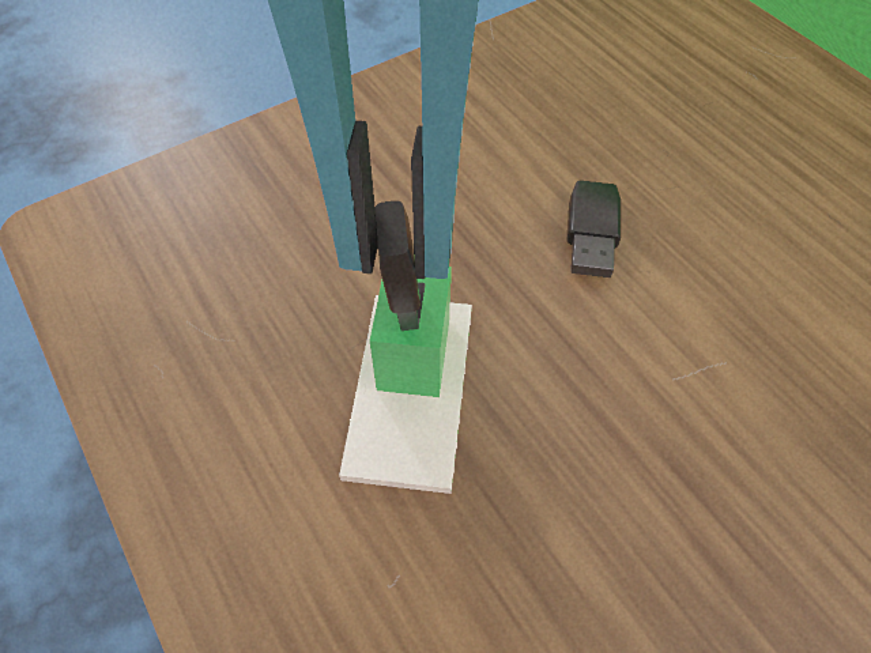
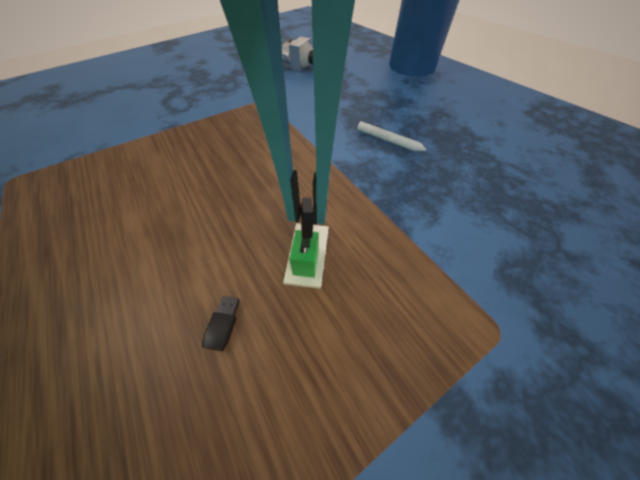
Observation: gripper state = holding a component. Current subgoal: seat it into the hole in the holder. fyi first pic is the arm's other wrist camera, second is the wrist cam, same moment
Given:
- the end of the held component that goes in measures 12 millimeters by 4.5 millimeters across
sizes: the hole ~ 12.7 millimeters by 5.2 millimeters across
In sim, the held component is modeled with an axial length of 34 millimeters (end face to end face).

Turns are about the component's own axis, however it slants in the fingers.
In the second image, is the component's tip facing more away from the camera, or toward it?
away
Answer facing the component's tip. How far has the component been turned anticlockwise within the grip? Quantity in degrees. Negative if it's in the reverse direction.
-13.5
